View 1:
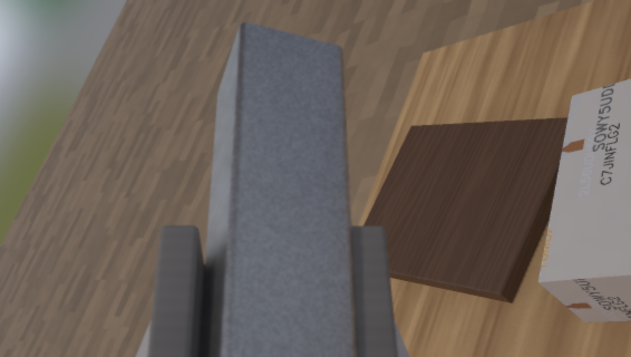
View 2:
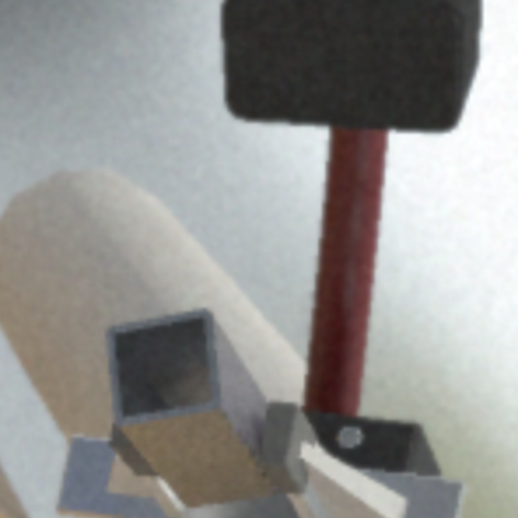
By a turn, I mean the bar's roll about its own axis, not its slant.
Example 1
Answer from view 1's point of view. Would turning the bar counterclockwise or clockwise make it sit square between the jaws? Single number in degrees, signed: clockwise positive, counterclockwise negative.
-17
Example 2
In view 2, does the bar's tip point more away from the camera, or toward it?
toward
